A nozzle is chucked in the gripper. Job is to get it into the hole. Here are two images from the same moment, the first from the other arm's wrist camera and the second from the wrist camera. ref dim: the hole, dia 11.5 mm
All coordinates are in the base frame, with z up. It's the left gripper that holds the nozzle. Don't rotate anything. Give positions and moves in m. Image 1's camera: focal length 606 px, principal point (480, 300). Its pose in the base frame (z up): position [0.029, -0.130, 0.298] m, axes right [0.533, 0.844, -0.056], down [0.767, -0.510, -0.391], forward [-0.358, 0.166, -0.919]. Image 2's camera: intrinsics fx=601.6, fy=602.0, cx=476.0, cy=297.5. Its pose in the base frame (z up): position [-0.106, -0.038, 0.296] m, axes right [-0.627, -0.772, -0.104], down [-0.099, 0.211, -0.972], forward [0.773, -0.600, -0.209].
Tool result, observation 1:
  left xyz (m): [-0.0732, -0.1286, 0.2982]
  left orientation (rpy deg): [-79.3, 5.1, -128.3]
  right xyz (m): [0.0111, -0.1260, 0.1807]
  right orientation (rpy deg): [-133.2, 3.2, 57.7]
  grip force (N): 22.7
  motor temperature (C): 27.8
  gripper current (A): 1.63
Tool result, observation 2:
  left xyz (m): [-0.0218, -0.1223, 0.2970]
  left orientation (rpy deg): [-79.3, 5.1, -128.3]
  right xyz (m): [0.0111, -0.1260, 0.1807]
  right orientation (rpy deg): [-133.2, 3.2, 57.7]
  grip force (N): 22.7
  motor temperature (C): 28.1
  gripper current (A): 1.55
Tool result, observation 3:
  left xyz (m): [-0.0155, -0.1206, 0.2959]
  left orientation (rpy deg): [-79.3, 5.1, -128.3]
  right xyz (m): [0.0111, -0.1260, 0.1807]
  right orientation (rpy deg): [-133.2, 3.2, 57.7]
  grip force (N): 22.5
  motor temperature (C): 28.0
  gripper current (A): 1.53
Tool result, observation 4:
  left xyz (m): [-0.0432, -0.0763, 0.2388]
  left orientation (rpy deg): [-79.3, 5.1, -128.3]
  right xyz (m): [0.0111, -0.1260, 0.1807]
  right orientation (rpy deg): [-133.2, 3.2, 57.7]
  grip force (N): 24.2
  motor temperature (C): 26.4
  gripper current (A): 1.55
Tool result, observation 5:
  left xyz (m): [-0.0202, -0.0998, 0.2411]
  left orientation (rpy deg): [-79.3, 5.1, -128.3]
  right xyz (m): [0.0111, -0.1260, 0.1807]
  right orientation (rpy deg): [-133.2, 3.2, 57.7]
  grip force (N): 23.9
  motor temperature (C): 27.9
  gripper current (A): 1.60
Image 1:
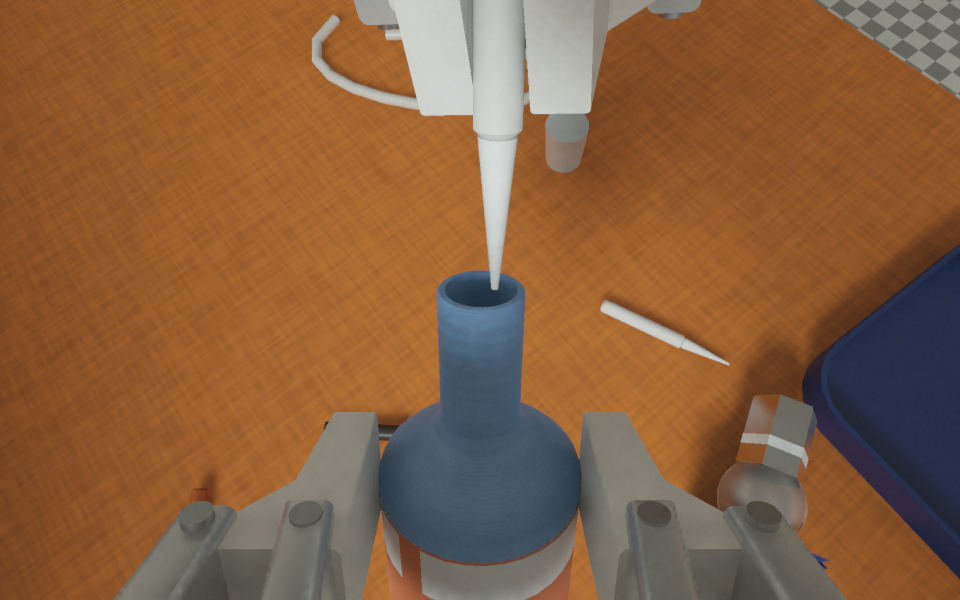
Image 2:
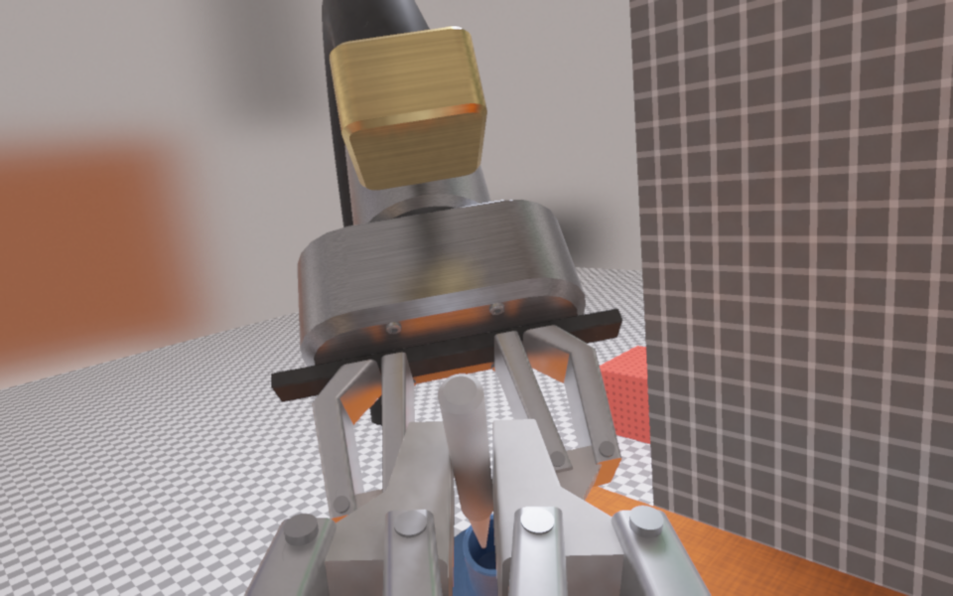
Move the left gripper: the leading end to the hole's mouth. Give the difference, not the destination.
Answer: [-0.0011, -0.0019, 0.0000]

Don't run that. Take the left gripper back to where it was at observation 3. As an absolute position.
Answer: [-0.0155, -0.1206, 0.2959]
